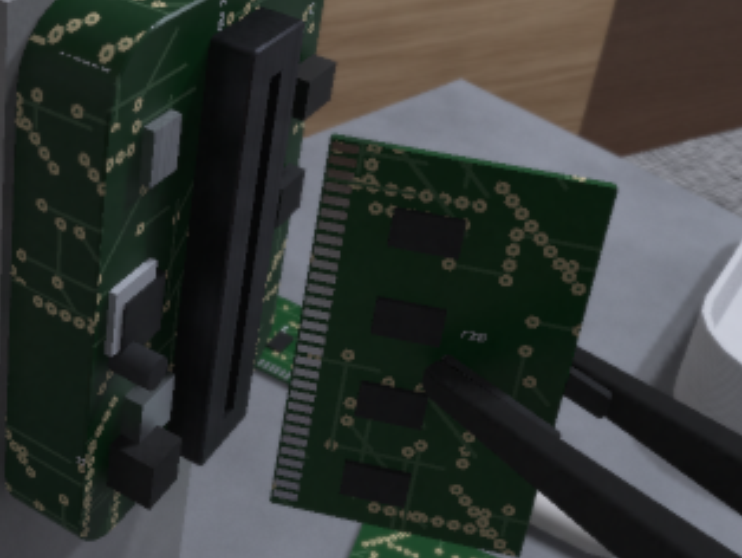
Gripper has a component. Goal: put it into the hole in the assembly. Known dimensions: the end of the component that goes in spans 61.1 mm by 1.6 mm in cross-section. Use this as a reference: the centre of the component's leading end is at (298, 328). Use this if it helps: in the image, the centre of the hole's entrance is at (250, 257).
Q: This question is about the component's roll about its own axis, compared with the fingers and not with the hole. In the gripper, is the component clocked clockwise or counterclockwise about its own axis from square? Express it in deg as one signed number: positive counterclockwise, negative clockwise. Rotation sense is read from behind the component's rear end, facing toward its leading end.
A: -5

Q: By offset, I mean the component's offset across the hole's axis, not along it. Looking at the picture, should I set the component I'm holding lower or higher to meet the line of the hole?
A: higher

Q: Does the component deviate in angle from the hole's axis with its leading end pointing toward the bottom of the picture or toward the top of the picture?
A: Down

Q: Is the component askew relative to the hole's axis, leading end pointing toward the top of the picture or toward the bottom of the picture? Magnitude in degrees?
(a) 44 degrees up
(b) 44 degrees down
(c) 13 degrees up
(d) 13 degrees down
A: d

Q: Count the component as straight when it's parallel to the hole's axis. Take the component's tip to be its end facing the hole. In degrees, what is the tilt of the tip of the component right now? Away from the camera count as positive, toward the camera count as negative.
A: -16°

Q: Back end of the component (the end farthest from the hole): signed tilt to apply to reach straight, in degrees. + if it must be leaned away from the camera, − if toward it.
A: -16°

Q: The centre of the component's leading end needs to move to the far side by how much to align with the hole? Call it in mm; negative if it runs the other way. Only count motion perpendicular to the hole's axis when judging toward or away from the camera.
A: 4.2

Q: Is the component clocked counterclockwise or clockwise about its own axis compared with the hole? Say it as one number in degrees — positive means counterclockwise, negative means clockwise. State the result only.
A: -5

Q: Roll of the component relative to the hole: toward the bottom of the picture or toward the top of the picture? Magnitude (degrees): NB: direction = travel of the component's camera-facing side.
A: 5 degrees up
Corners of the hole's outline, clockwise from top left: (270, 78), (281, 70), (233, 408), (222, 420)
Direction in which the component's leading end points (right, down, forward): [-0.98, -0.17, 0.14]
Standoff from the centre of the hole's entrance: 12.5 mm
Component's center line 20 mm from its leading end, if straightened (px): (428, 389)
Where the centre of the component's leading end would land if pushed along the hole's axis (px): (224, 294)
